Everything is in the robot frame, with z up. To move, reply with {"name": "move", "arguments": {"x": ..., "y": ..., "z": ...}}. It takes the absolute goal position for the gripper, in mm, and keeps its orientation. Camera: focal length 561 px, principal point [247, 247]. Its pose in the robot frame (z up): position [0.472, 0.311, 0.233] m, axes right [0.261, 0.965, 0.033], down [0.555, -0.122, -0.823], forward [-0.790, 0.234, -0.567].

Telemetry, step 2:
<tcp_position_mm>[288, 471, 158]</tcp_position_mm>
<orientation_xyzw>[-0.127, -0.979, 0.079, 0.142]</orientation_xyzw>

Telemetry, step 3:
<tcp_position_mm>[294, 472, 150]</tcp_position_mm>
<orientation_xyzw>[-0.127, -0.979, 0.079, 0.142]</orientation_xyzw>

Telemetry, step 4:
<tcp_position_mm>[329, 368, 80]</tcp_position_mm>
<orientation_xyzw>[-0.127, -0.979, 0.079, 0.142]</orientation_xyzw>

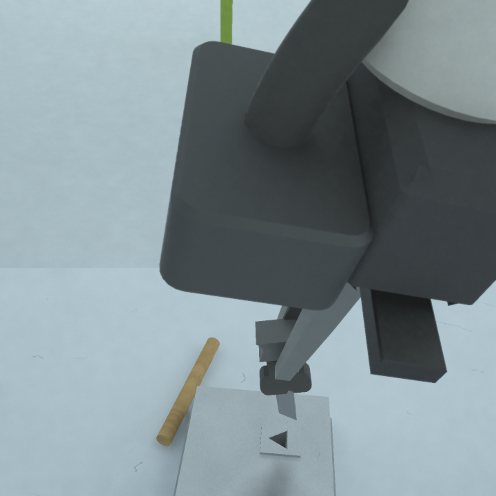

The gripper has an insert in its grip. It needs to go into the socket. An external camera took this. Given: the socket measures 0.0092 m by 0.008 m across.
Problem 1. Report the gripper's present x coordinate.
329
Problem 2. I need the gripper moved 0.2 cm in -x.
{"name": "move", "arguments": {"x": 327, "y": 368, "z": 80}}
